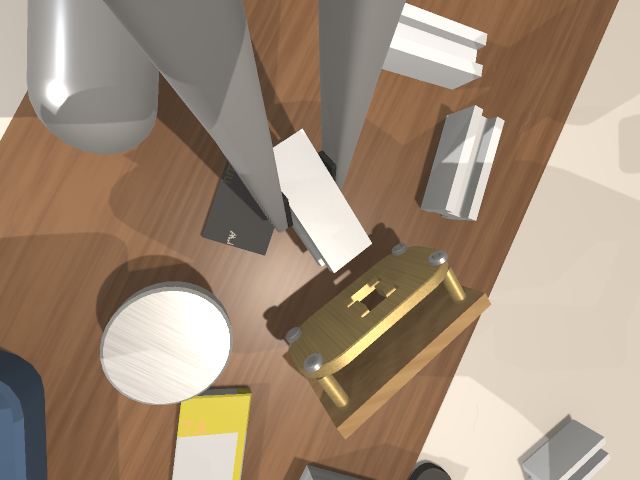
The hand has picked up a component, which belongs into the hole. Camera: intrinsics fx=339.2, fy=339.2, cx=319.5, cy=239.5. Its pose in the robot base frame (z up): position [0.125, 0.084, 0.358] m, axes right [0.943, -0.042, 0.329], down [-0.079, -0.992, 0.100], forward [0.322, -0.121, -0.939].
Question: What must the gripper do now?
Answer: It's lined up and straight, so push it straight in.
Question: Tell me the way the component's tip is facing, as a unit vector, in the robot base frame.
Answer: [0.52, -0.85, 0.00]
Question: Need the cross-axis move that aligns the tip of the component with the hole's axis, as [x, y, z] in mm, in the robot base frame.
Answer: [0.0, 0.0, -0.2]
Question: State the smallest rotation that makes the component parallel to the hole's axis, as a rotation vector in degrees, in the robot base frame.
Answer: [0, 0, 0]
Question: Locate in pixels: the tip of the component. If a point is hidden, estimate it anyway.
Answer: (343, 254)
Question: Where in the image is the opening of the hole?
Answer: (369, 295)
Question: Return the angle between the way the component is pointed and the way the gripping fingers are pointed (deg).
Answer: 58.1
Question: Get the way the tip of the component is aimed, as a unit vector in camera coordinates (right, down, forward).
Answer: [0.53, 0.80, 0.27]
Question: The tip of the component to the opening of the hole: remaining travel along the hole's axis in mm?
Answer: 19.3 mm
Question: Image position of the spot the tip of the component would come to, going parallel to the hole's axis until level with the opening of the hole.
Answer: (370, 295)
